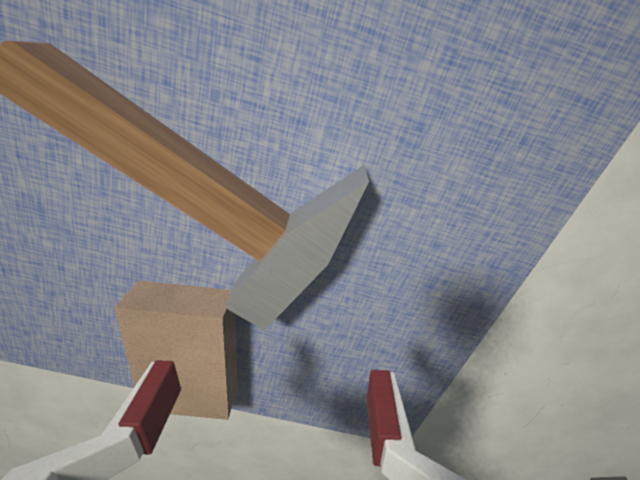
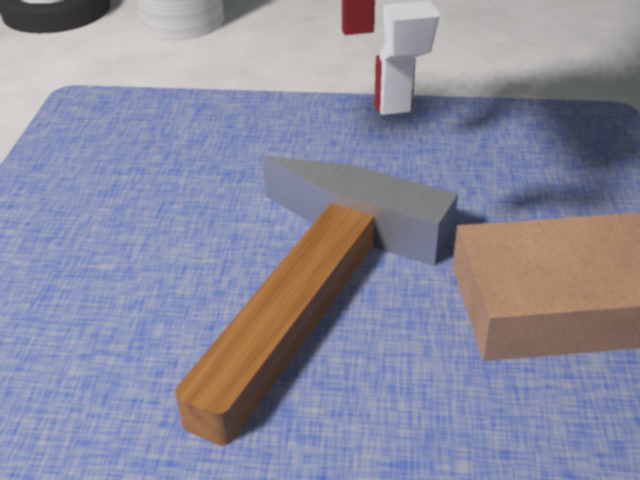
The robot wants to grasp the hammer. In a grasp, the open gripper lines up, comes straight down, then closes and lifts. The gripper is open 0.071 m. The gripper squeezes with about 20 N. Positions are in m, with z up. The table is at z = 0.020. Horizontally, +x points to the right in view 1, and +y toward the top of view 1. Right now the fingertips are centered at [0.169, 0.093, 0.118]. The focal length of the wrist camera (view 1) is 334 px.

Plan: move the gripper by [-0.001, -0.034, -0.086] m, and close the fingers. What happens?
A finger hits the hammer on the way in.

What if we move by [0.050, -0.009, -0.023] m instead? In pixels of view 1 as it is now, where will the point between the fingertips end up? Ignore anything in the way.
[394, 353]

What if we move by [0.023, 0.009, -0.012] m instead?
[335, 339]

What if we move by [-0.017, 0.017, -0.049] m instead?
[252, 267]

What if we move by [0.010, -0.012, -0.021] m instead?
[304, 359]

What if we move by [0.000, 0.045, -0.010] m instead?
[268, 263]

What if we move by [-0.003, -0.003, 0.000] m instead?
[265, 385]
